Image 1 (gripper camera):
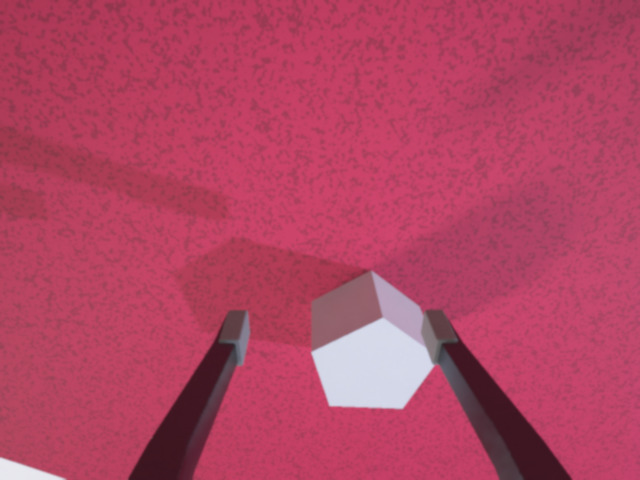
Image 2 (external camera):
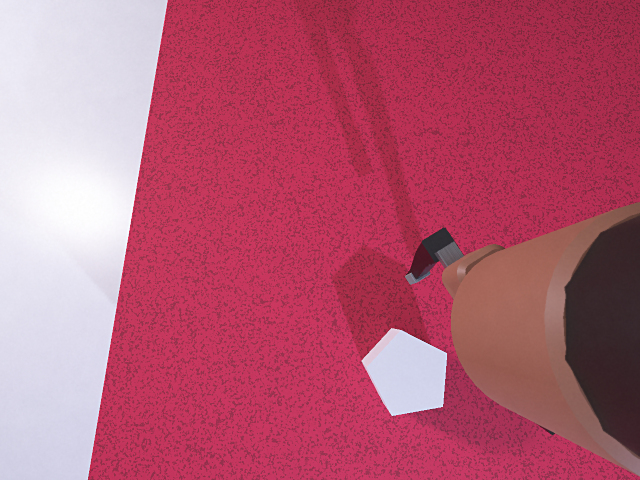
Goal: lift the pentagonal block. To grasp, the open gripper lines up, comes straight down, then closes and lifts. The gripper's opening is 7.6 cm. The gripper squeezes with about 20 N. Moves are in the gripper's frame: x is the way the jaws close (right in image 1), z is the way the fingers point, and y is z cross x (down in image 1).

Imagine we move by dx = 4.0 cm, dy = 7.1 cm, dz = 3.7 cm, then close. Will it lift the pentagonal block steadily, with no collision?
No

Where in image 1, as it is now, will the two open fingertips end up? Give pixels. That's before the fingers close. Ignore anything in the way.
(332, 374) and (456, 373)

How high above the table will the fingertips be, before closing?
1.9 cm

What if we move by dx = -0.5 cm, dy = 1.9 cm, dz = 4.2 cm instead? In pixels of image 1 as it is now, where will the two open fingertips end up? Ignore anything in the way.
(253, 299) and (389, 299)

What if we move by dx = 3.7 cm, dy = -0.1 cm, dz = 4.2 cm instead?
(329, 269) and (470, 269)

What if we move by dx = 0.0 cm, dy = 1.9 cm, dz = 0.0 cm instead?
(252, 355) and (416, 354)

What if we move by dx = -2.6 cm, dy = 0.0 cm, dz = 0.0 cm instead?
(189, 322) and (363, 321)
